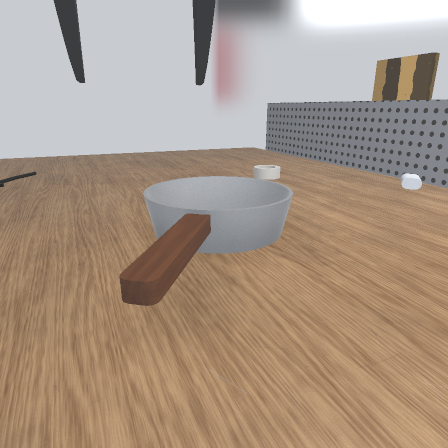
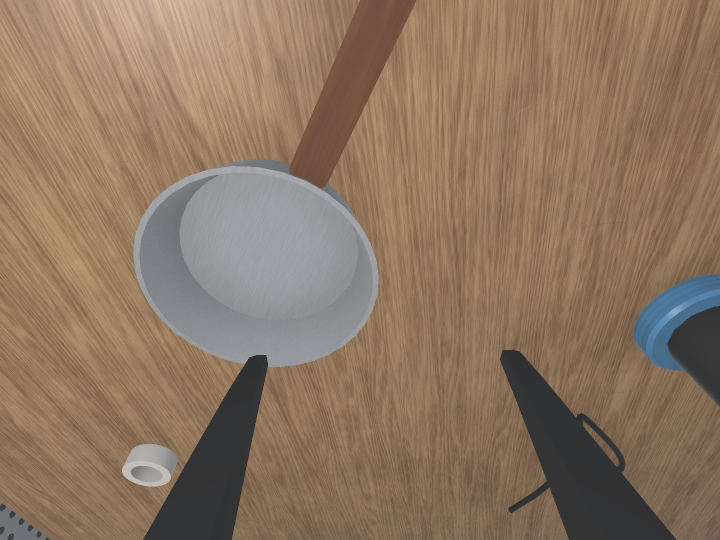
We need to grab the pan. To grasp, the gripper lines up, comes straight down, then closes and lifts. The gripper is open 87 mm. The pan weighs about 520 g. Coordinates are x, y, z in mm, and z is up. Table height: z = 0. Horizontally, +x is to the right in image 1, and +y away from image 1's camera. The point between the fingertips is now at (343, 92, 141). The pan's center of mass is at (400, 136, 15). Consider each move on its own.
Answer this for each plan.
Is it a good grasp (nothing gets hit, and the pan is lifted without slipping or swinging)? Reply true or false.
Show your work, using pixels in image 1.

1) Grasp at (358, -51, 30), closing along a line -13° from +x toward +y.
Open fingertips: (51, 289) and (208, 310)
Their height above the table: 30 mm
Way in: clear.
Between the pads: nothing. They close 2 mm to the side of it.
Answer: false

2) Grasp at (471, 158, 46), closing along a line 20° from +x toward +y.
Open fingertips: (246, 187) and (318, 181)
Their height above the table: 46 mm
Way in: clear.
Between the pads: nothing. They close 3 mm short of it.
Answer: false
